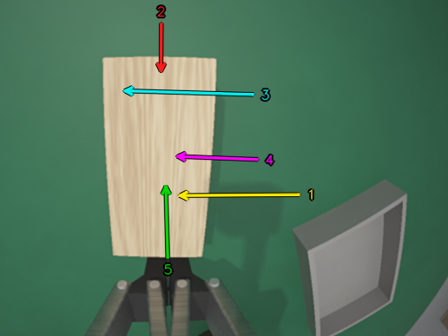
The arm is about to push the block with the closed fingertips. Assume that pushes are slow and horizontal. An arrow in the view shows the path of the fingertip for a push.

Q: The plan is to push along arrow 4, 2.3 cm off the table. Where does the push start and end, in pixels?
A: From (257, 159) to (177, 156)

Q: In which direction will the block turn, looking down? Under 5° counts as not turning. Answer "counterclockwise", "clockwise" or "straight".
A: straight
